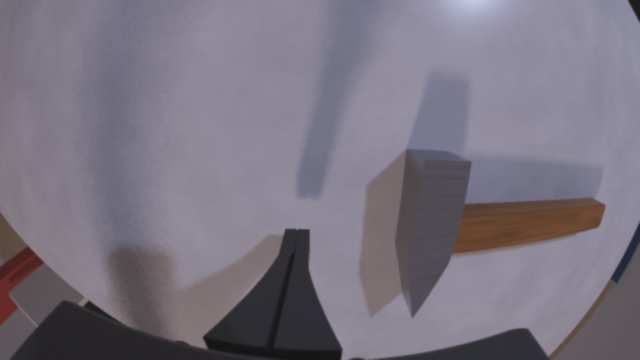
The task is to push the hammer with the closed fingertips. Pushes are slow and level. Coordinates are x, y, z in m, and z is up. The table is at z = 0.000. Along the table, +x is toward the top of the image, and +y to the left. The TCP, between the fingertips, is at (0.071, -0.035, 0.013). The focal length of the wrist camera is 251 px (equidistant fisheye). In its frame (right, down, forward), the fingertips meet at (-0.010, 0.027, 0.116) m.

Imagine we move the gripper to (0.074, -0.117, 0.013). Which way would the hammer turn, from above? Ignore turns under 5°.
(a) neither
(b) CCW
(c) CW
a

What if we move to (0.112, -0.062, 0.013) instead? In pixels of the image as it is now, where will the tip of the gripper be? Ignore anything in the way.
(360, 151)

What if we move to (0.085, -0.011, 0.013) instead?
(243, 209)

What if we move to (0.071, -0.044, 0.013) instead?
(316, 237)
